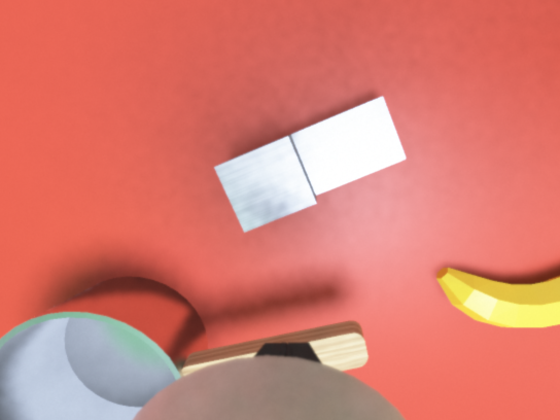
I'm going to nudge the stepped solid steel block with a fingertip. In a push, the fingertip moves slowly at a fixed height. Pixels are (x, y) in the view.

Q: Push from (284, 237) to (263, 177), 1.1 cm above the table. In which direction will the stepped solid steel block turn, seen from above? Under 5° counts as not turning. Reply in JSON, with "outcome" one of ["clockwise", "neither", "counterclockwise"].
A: {"outcome": "clockwise"}

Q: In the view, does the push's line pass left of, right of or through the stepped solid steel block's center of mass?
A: Left of it

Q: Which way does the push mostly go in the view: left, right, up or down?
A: up
